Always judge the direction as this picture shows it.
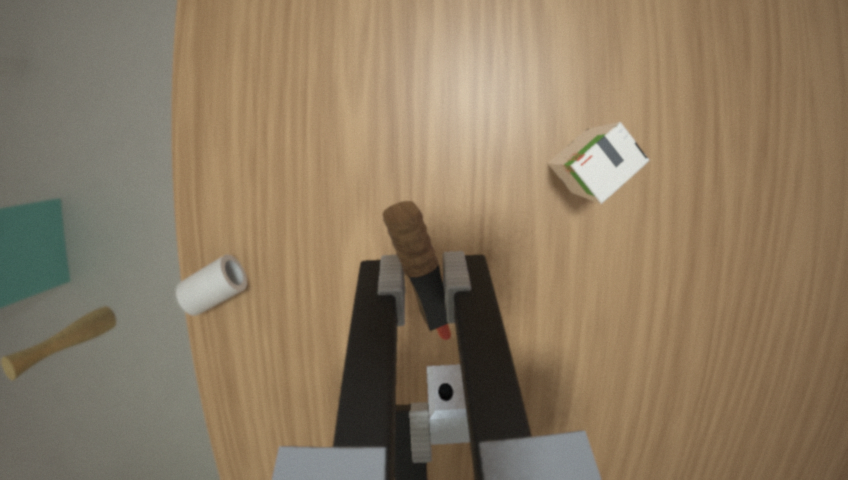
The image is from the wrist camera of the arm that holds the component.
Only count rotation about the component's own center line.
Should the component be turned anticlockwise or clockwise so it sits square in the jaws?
Clockwise
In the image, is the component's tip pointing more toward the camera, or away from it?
Away
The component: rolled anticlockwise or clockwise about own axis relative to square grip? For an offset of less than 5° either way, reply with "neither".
Anticlockwise
